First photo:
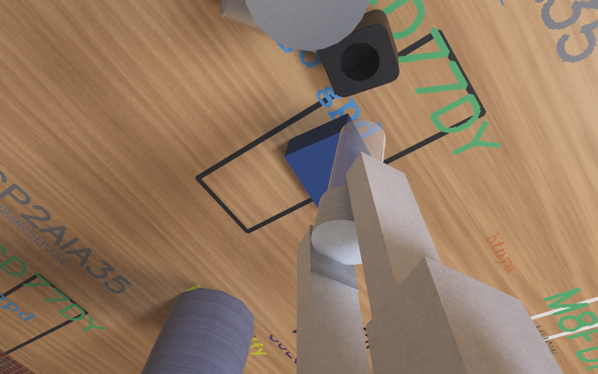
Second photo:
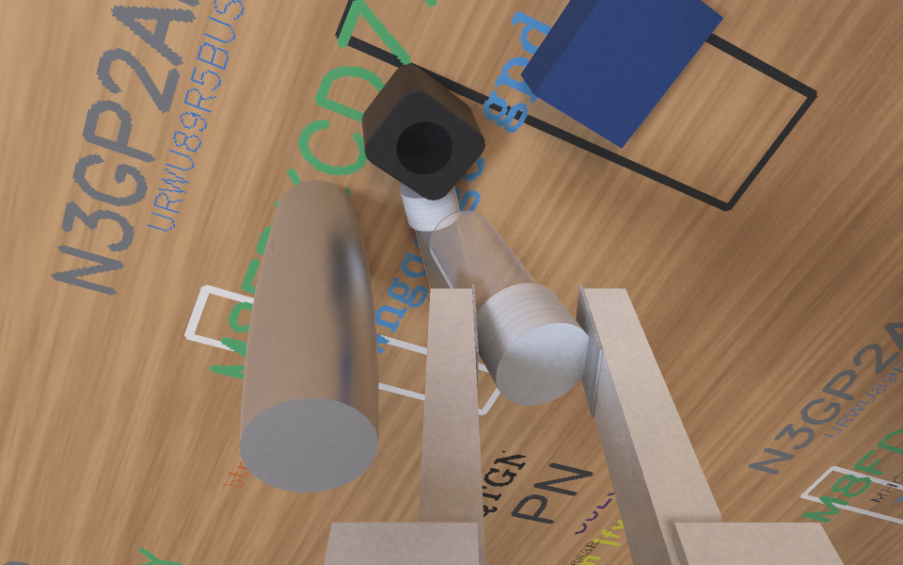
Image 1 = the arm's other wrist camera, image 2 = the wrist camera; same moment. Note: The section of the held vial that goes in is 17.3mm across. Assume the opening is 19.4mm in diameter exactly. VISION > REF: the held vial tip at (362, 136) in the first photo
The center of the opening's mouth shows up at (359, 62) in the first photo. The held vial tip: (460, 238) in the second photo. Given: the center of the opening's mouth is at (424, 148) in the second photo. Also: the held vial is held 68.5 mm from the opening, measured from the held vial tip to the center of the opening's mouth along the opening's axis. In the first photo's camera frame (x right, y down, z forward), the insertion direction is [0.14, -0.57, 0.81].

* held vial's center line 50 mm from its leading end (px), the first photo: (346, 236)
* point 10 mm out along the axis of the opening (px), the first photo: (359, 69)
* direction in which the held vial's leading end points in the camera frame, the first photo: [0.20, -0.69, 0.70]
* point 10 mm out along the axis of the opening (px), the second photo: (427, 161)
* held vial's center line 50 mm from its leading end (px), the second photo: (539, 357)
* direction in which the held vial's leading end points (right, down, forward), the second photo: [-0.31, -0.53, 0.79]
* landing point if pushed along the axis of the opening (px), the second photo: (430, 133)
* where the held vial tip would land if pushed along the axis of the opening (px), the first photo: (366, 70)
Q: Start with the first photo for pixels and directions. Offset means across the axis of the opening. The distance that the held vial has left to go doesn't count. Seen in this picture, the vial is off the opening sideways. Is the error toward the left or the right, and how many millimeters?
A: Toward the right, 4 mm
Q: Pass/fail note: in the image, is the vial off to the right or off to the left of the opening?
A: Off to the right
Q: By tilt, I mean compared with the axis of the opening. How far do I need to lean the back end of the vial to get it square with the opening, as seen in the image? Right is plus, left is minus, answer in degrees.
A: 3°
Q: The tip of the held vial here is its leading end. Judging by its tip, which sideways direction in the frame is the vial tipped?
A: Right
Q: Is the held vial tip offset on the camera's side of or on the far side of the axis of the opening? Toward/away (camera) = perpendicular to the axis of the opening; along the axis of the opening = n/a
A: far side
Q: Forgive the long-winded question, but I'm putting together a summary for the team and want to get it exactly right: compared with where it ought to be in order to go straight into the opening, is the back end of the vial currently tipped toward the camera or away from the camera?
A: Away
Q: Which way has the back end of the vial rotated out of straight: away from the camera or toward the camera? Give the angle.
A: Away from the camera, 9°
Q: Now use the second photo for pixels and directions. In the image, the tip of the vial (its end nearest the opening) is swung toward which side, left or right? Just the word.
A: left
